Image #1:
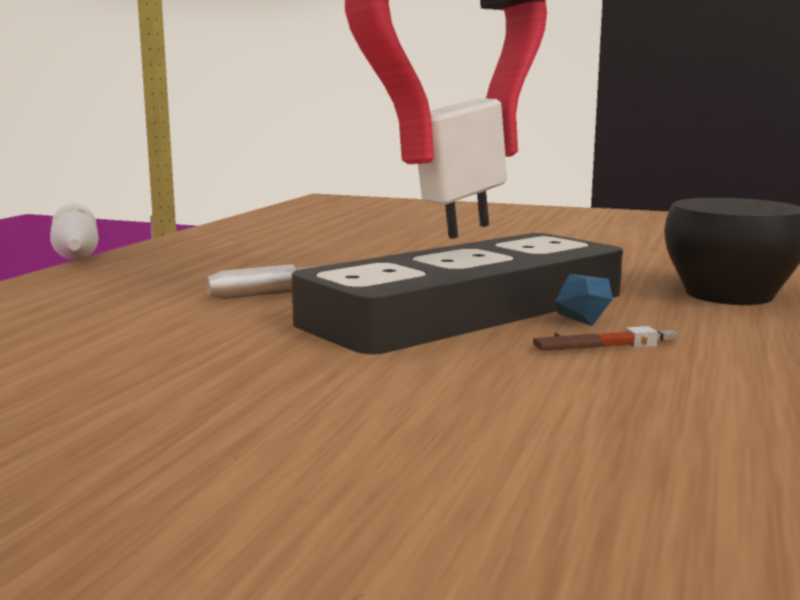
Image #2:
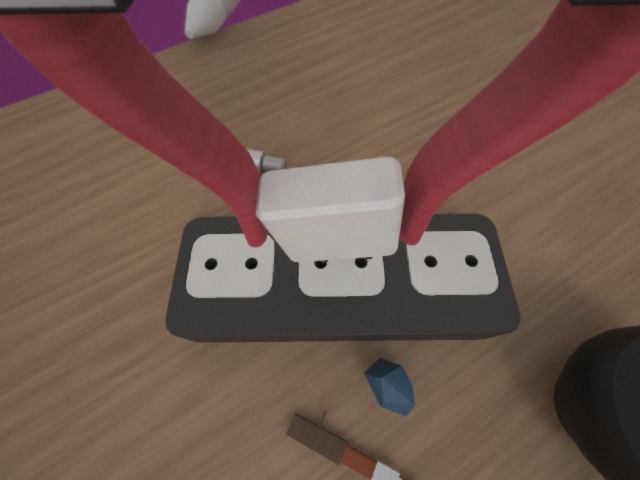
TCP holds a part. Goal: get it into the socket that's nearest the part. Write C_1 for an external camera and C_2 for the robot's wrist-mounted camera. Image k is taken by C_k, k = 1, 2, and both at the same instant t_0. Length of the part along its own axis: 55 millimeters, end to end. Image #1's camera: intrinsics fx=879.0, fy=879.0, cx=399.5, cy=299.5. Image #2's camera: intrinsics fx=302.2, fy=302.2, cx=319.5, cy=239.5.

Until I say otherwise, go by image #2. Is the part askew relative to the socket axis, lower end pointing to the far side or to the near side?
Far side

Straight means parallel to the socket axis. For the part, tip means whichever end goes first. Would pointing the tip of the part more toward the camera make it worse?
No

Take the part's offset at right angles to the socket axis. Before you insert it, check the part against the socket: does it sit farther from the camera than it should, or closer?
Closer

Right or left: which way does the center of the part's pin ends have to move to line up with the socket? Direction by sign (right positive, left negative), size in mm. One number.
-2

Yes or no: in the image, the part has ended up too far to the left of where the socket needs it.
No

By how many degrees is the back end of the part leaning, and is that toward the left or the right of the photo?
9°, toward the left.

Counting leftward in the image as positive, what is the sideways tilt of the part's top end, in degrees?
9°

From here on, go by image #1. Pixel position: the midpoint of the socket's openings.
(463, 258)

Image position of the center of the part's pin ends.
(469, 231)

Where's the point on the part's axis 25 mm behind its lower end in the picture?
(463, 176)

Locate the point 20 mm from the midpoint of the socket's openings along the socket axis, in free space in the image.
(464, 213)

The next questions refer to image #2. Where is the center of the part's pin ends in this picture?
(346, 256)

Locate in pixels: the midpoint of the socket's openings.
(340, 262)

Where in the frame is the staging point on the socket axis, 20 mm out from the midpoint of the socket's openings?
(343, 245)

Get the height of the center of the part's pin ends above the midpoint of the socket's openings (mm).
12

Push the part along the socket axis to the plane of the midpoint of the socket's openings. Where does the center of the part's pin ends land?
(344, 266)

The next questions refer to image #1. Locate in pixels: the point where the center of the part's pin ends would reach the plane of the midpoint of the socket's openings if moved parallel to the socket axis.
(468, 258)

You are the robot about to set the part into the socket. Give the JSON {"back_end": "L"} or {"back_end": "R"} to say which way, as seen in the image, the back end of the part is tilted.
{"back_end": "L"}
